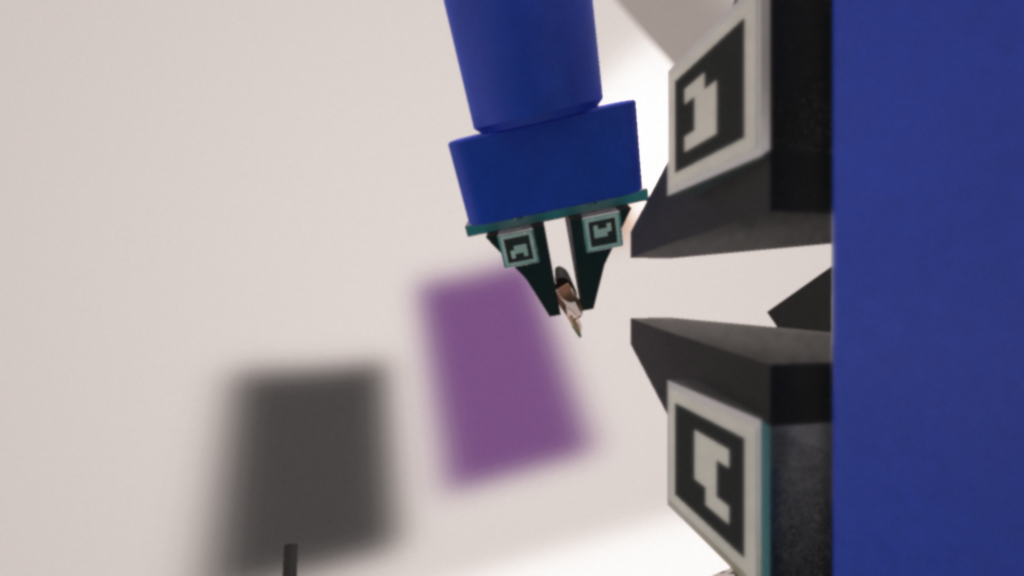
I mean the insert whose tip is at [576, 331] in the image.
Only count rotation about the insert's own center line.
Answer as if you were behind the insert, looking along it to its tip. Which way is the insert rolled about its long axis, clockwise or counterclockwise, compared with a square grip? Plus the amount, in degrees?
21 degrees clockwise
